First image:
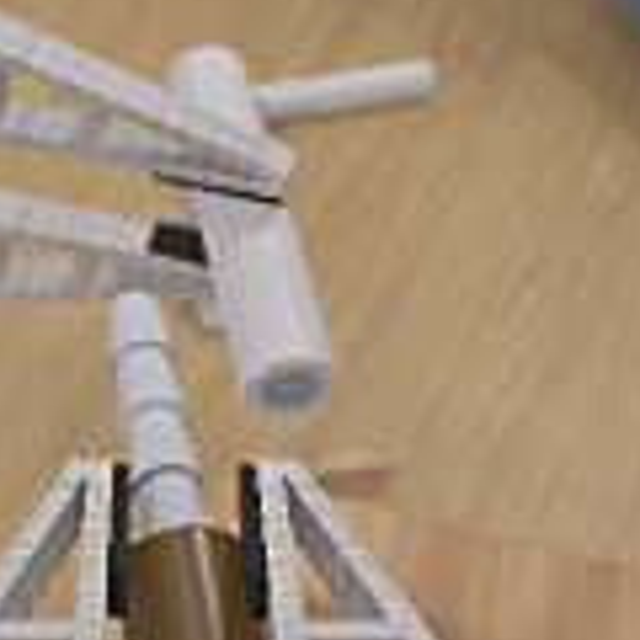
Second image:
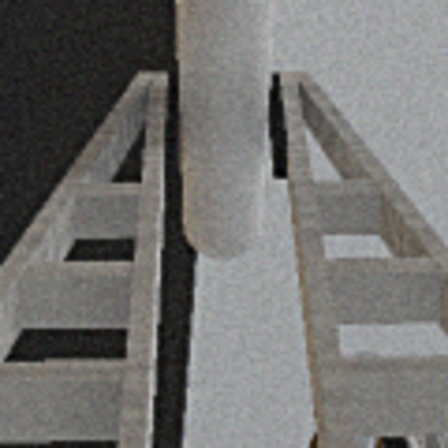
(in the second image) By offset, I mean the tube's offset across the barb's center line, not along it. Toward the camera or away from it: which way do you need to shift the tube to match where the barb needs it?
Toward
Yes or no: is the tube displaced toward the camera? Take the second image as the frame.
No
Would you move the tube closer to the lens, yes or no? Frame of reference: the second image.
Yes
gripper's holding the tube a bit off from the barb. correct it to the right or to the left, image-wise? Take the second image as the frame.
to the right
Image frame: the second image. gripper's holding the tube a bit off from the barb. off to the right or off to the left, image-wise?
to the left
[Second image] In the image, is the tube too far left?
Yes
